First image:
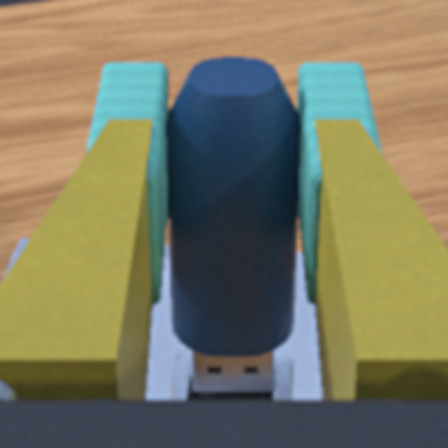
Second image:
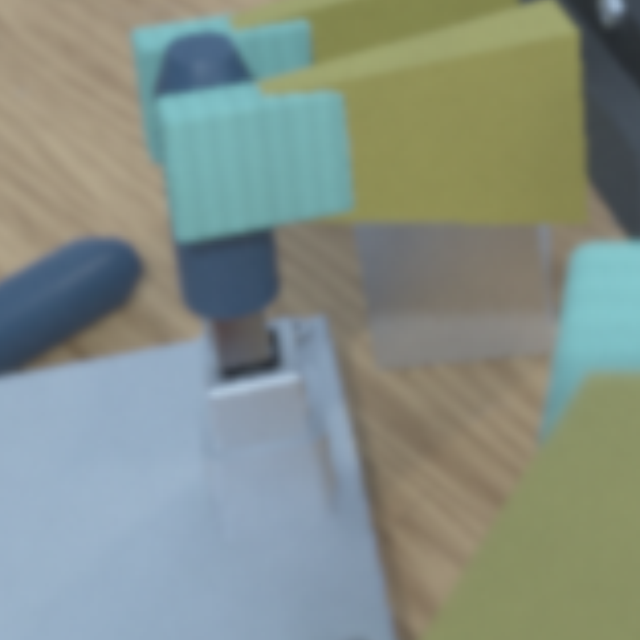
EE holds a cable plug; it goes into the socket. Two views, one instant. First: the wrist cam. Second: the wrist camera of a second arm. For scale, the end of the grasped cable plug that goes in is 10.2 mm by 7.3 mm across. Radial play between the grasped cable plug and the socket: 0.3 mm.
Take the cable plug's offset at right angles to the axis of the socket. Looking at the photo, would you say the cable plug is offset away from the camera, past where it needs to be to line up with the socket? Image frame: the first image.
Yes
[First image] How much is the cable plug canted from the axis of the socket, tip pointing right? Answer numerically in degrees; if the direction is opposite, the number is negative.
-1
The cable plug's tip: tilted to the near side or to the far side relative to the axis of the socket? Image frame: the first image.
Far side
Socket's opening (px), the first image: (231, 387)
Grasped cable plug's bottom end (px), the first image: (232, 370)
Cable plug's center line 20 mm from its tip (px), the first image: (233, 245)
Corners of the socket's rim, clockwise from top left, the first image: (192, 361), (275, 366), (272, 414), (184, 408)
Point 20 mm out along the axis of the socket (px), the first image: (229, 257)
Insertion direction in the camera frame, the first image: [0.01, 0.92, 0.38]
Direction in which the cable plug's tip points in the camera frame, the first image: [0.00, 0.90, 0.43]
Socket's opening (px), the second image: (249, 353)
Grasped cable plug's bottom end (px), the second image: (237, 346)
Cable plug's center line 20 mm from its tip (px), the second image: (220, 213)
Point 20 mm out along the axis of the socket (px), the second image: (226, 223)
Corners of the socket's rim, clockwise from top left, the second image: (216, 338), (276, 327), (283, 368), (222, 381)
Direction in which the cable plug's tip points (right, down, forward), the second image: [0.01, 0.92, 0.40]
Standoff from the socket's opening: 1.4 mm
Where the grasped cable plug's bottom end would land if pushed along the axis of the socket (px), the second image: (239, 355)
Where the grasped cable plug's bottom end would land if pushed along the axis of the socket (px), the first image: (232, 378)
